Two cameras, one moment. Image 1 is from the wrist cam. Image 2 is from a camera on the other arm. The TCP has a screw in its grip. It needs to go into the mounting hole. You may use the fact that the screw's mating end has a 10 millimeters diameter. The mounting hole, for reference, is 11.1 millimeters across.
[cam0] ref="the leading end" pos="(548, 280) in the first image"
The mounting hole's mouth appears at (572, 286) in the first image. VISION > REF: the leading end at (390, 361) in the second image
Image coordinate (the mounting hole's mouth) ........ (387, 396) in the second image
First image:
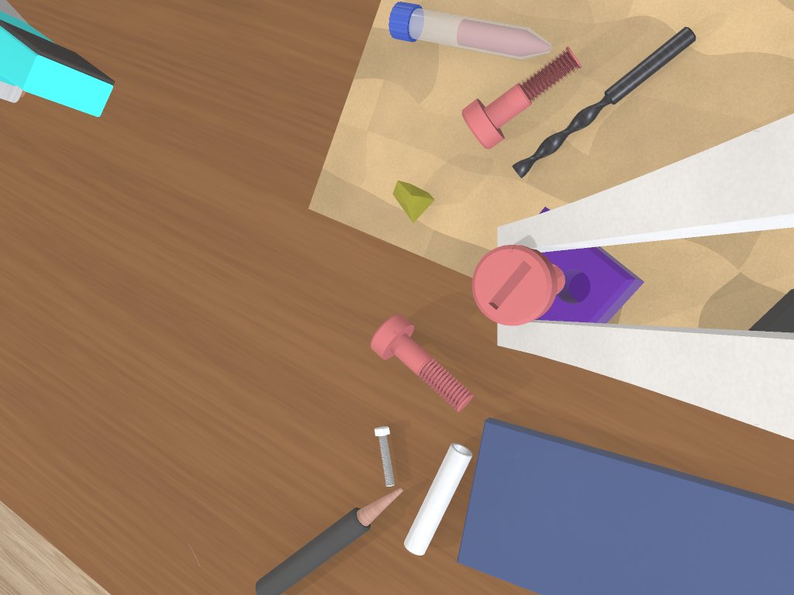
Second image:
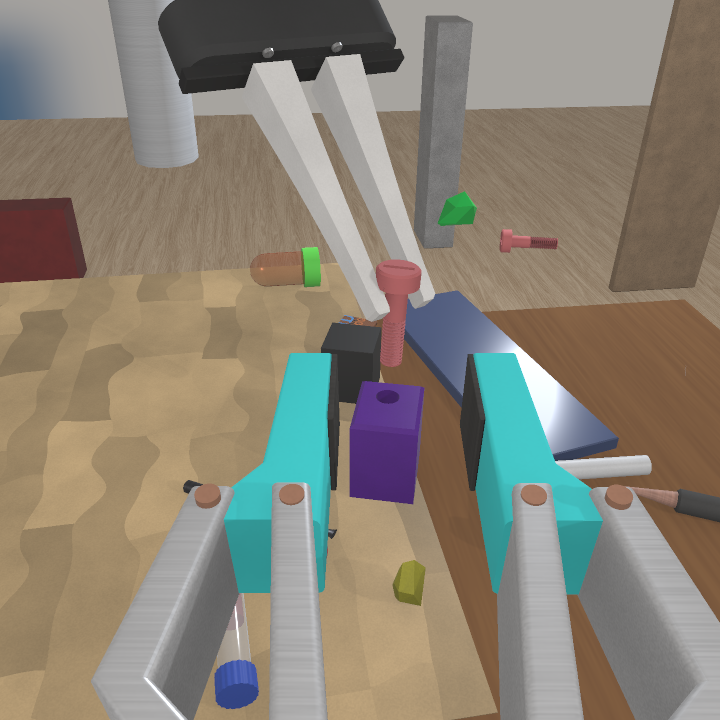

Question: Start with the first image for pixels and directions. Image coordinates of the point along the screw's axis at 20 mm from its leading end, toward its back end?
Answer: (533, 282)

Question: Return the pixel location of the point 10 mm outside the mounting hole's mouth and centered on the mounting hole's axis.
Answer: (567, 286)

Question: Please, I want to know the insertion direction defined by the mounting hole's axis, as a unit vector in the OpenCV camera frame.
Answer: [0.41, 0.00, 0.91]

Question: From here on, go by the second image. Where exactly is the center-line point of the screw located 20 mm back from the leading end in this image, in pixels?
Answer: (394, 322)

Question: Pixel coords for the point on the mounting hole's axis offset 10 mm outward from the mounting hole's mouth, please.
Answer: (388, 379)

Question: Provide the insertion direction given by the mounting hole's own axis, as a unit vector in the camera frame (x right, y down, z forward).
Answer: [-0.01, 0.84, 0.54]

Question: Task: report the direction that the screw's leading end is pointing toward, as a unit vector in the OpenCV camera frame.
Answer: [-0.05, 0.86, 0.51]

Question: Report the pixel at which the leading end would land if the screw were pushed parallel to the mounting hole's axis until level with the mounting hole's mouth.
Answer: (389, 401)

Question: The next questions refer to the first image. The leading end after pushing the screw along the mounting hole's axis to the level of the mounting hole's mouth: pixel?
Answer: (561, 281)

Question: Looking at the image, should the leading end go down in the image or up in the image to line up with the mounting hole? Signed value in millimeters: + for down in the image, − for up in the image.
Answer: 1.6

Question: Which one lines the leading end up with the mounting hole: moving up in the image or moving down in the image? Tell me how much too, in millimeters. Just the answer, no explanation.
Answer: 1.6 mm down

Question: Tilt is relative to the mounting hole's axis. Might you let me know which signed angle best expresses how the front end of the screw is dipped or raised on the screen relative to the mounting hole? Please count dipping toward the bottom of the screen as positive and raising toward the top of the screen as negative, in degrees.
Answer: -3°

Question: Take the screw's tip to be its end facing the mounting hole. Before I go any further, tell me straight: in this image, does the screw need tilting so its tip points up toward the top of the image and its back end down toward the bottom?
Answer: No

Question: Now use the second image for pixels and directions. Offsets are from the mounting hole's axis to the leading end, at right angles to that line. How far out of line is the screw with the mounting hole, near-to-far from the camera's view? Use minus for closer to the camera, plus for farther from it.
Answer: -3.7 mm

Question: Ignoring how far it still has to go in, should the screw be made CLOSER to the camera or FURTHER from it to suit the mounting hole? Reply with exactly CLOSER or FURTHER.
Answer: FURTHER

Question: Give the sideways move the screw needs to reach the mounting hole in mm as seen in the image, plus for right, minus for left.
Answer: -0.7 mm

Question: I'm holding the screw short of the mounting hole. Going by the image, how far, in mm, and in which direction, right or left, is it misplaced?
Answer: 0.7 mm, right
